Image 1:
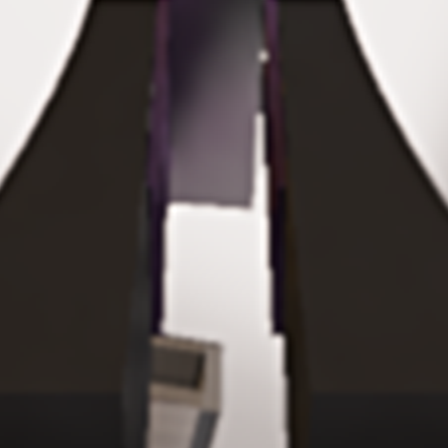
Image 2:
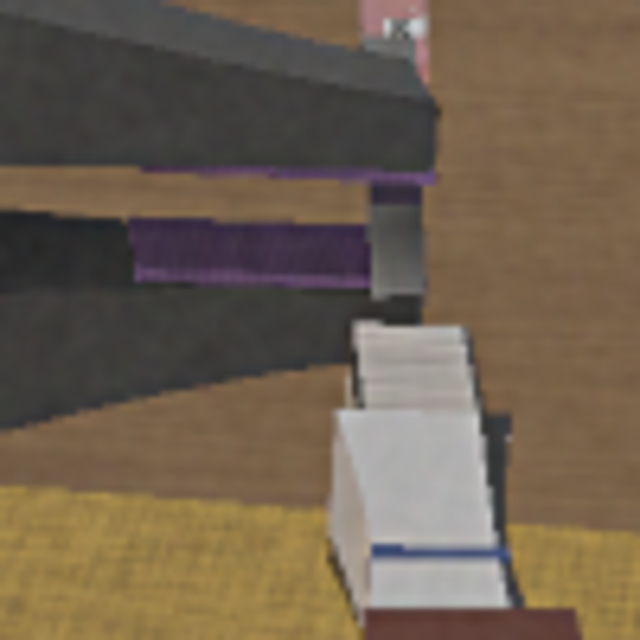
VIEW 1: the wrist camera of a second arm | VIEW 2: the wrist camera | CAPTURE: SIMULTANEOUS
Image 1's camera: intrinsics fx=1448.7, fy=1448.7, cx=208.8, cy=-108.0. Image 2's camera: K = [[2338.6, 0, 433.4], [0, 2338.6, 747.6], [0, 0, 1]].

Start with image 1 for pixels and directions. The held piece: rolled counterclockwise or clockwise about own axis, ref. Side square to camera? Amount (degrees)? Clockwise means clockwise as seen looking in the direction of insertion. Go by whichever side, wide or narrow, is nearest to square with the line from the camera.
7 degrees clockwise
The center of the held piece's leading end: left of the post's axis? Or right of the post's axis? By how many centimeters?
0.5 cm left
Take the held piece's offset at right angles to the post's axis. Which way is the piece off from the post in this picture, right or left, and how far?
Left, 5 mm
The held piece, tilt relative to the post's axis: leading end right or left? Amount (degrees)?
10 degrees right
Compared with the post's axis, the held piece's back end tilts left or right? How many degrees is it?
10 degrees left
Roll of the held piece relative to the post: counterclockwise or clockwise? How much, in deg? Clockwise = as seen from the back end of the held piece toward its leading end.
5 degrees clockwise
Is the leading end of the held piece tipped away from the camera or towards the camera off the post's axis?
towards
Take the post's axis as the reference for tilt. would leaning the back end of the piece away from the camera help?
no
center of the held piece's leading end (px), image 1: (164, 365)
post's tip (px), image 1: (214, 194)
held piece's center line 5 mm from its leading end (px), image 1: (156, 398)
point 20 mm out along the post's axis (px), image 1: (211, 352)
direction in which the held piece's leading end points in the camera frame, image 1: [0.19, -0.86, -0.47]
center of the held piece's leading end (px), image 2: (405, 395)
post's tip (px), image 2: (397, 250)
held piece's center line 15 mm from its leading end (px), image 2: (419, 497)
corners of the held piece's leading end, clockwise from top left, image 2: (350, 322), (471, 325), (458, 465), (341, 463)
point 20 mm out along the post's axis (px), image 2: (398, 324)
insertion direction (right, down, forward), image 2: [-0.02, -0.48, 0.87]
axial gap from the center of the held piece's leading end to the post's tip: 2.3 cm
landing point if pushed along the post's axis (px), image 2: (403, 305)
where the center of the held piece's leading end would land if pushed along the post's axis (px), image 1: (164, 187)
